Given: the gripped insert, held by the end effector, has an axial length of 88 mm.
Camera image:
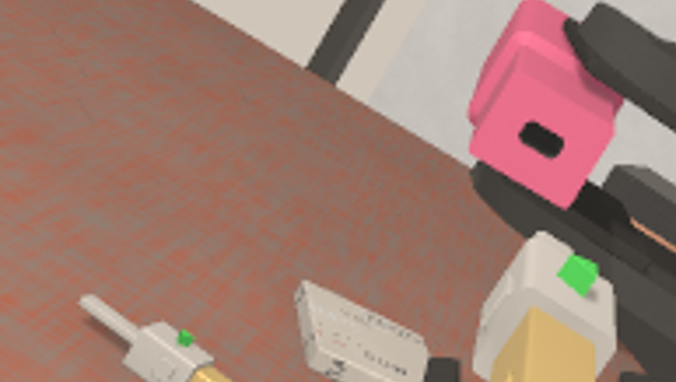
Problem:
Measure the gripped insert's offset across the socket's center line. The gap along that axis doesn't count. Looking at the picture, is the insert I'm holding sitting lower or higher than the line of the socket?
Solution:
lower
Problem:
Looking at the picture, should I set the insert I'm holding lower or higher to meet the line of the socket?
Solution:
higher
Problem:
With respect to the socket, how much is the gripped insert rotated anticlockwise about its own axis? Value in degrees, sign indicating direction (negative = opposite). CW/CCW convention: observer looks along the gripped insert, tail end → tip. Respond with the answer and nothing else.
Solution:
-2
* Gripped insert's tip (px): x=551, y=247
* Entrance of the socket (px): x=541, y=140
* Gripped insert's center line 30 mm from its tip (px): x=543, y=360
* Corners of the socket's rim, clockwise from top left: x=529, y=120, x=564, y=141, x=553, y=159, x=518, y=138
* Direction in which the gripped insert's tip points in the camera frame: [0.06, -0.18, 0.98]
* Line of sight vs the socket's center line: 14°
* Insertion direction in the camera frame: [0.06, -0.18, 0.98]
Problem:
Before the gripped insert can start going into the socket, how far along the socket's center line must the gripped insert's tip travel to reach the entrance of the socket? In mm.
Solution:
Can't tell exactly from nearly end-on: roughly 15 to 34 mm. A look from the side would settle it.
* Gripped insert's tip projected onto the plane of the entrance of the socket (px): x=555, y=188
